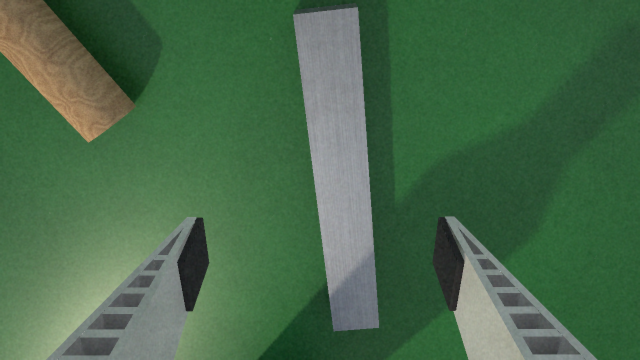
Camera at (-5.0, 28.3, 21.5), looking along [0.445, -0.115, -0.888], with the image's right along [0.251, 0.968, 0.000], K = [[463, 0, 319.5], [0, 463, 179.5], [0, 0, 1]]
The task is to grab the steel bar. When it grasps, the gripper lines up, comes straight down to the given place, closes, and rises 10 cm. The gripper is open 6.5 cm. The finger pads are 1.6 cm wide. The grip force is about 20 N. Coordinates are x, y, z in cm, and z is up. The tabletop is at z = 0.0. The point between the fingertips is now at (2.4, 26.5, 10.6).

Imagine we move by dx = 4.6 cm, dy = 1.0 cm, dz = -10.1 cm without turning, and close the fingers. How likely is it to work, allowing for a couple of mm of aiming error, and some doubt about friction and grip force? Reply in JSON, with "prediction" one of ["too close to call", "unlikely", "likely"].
{"prediction": "likely"}

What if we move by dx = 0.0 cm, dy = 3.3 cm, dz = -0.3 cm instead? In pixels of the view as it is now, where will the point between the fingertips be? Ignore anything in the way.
(433, 209)

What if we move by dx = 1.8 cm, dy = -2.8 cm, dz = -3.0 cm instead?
(259, 248)

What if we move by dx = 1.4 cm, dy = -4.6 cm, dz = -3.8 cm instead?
(212, 236)

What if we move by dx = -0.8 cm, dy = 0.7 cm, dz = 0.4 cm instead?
(340, 220)

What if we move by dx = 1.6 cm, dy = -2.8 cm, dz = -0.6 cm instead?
(249, 289)

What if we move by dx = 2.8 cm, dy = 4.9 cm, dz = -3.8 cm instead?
(467, 214)

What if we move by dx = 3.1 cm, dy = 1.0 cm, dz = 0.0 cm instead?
(376, 312)
